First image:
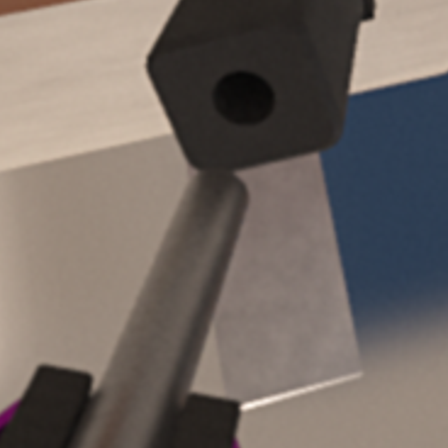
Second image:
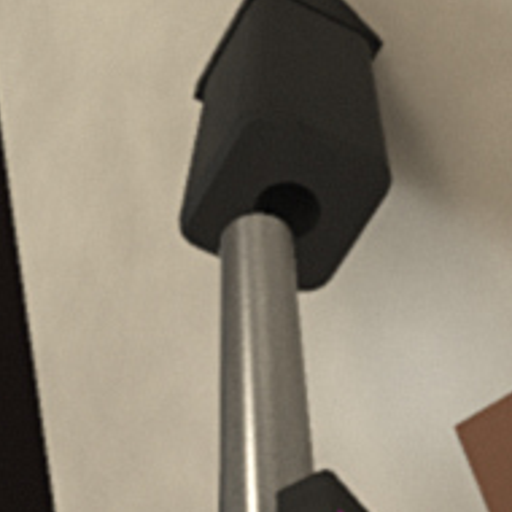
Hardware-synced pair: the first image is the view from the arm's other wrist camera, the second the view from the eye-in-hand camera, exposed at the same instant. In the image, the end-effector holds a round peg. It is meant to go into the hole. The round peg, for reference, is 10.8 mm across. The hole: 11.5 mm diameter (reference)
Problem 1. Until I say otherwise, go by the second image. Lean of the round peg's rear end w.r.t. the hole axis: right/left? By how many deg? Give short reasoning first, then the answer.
Tip at [256, 238]
30 mm back along its center line: [264, 411]
If it were straight, that would be at [245, 392]
The difference has a component of 19.4 px right
At about 8.31 px/mm, that's 19.4 / 8.31 = 2.3 mm
Its rear end leans asin(2.3 / 30) = 4° that way, so its tip points left
Answer: 4 degrees right
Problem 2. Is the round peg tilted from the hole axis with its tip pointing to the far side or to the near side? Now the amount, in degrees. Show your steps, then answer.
Tip at [256, 238]
30 mm back along its center line: [264, 411]
If it were straight, that would be at [245, 392]
The difference has a component of 20.0 px to the far side
At about 6.59 px/mm, that's 20.0 / 6.59 = 3.0 mm
Its rear end leans asin(3.0 / 30) = 6° that way, so its tip points to the near side
Answer: 6 degrees to the near side
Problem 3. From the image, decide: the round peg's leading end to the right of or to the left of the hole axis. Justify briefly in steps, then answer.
Tip at [256, 238], hole at [287, 211]
Gap along the axis ≈ 16.8 mm
Pushed straight in, it lands at [260, 176]
Its miss has a component of 28.0 px left
Scale that way ≈ 5.92 px/mm
Offset = 28.0 / 5.92 = 4.7 mm
Answer: left
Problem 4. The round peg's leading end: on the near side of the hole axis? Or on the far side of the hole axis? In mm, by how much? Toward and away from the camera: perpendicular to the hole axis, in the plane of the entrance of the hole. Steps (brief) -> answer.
The second image: tip at [256, 238], hole at [287, 211]
The first image: tip at [217, 194], hole at [243, 98]
Let g be the gap along the axis, d the offset away from the second image's camera, and s the offset to the right in the second image
s ≈ -4.7 mm
In the second image it looks 4.0 mm out along the axis: 0.57 g + 0.82 d + 0.02 s = 4.0
In the first image it looks 16.0 mm out along the axis: 0.56 g - 0.73 d - 0.39 s = 16.0
Solving: g = 16.7 mm, d = -6.6 mm
Answer: 6.6 mm to the near side
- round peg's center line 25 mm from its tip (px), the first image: [182, 287]
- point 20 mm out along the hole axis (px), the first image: [220, 166]
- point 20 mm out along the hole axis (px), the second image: [285, 289]
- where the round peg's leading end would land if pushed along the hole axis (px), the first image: [237, 135]
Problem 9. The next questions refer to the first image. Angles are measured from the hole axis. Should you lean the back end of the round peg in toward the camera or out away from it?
away
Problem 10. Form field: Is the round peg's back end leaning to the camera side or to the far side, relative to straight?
The back end leans 7° to the camera side.
